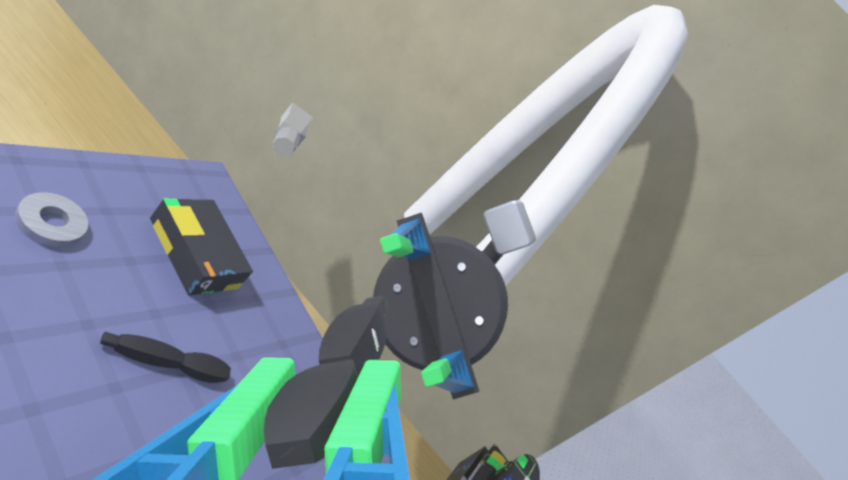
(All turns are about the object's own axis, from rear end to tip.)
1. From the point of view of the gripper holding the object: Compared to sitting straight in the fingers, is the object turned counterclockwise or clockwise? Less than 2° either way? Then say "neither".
counterclockwise
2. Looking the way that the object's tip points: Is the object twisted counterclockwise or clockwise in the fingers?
counterclockwise
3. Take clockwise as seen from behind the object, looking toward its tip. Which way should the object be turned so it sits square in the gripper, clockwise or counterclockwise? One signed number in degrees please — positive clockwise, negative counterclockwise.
11
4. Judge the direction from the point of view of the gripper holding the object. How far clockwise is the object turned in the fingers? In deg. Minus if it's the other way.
-11
